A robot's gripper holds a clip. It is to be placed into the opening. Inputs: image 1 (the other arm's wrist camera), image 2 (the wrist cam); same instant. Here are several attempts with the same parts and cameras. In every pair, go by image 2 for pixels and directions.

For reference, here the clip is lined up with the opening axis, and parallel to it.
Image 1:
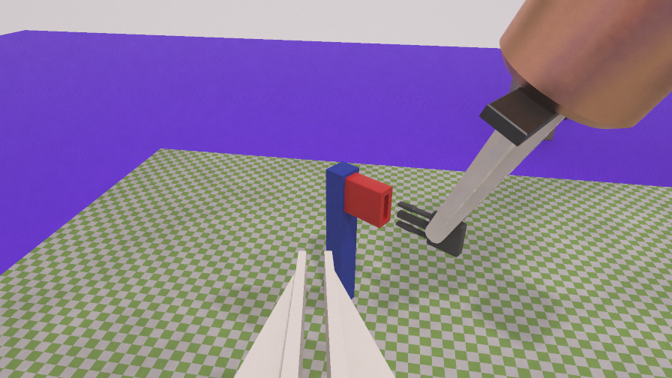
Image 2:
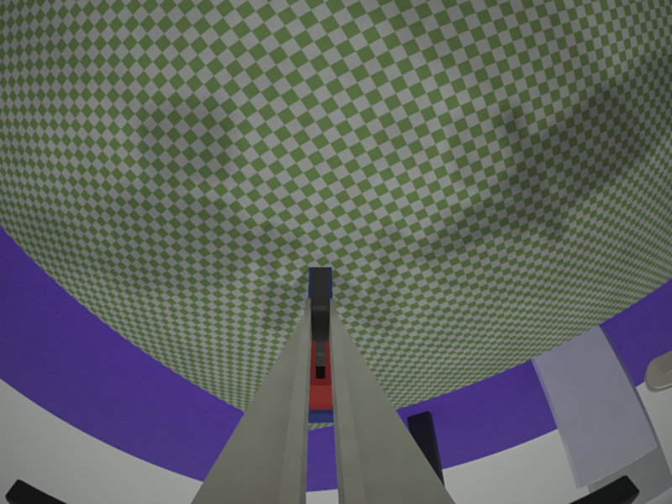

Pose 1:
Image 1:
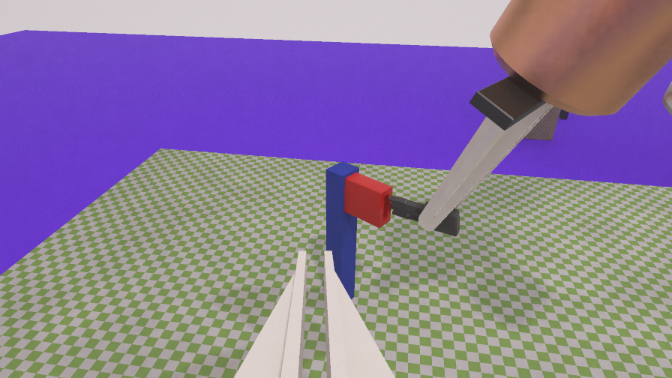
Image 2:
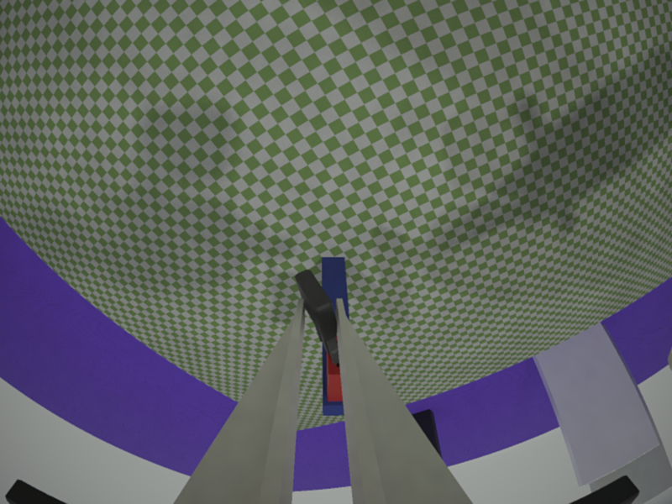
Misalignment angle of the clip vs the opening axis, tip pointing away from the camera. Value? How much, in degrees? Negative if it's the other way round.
2
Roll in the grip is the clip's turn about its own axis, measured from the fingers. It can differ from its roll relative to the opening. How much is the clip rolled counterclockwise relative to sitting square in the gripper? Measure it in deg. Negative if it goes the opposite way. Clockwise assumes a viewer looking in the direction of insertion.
25
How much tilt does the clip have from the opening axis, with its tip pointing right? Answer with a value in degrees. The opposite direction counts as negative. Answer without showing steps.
10
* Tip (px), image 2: [330, 349]
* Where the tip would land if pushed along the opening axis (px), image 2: [330, 350]
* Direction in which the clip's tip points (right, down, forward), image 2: [0.14, 0.75, 0.65]
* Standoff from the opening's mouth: 0.09 cm

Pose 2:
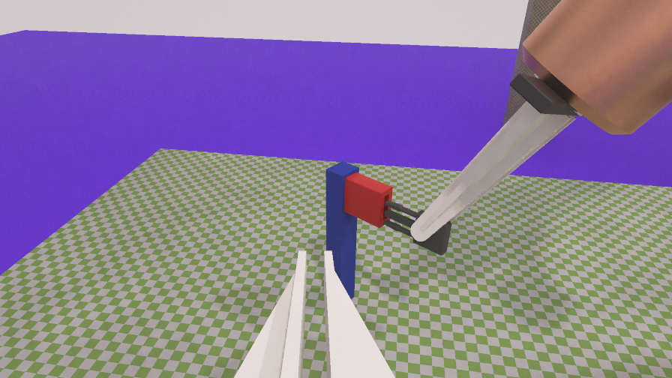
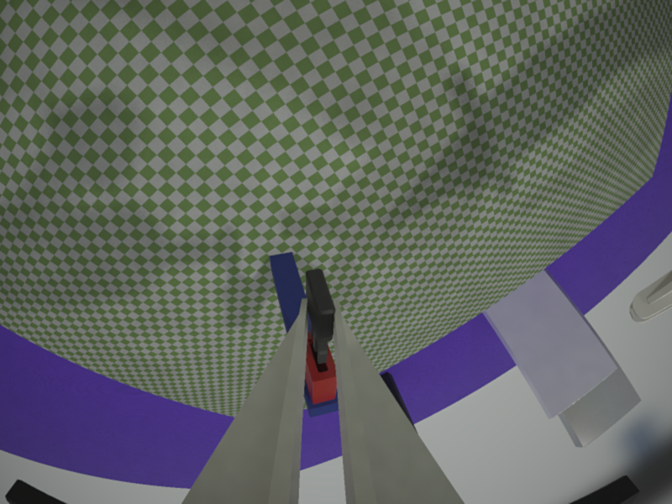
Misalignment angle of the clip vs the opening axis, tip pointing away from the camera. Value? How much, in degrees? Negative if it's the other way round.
0
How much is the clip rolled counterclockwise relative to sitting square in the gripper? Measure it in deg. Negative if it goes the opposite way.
14
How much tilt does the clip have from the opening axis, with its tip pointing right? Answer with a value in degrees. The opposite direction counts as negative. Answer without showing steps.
0
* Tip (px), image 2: [318, 348]
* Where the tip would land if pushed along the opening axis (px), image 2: [318, 349]
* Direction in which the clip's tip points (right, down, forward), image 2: [-0.06, 0.72, 0.69]
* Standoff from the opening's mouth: 0.09 cm

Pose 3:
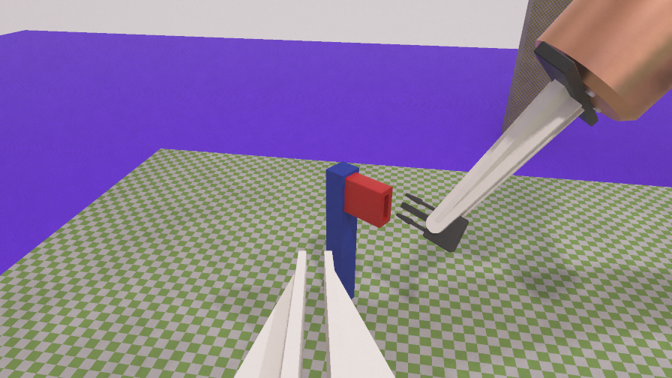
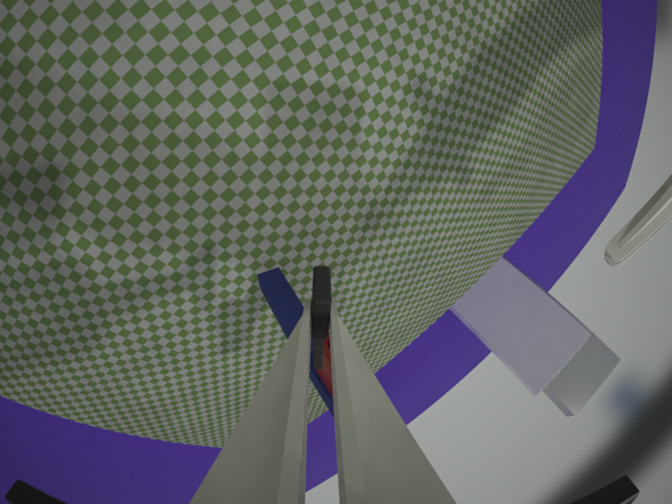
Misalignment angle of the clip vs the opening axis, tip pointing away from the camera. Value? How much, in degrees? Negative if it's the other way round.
-6
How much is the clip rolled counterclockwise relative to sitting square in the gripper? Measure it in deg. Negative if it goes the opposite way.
0
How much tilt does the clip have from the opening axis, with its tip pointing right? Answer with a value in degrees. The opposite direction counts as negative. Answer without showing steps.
-2
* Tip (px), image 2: [317, 355]
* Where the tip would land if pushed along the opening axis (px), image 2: [317, 361]
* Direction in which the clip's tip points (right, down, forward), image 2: [-0.07, 0.83, 0.55]
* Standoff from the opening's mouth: 0.55 cm
